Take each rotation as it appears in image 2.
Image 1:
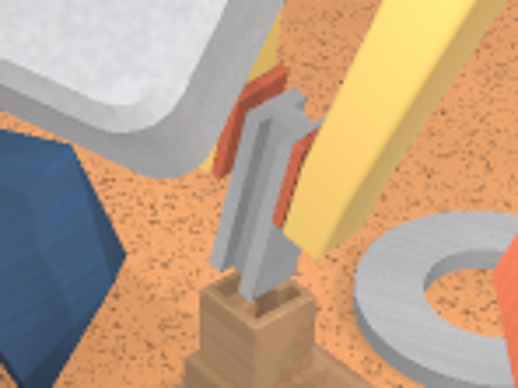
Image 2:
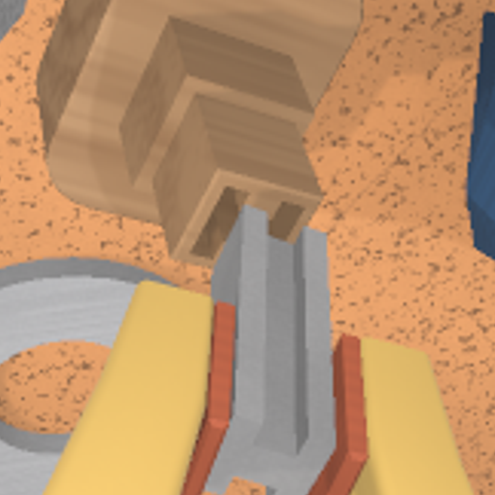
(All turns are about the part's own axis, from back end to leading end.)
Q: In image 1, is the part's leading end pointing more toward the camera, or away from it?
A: away
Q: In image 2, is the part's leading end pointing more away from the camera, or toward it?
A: away
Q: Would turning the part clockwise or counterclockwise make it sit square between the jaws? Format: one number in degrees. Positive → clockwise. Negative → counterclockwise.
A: -5
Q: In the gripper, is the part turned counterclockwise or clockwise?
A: clockwise
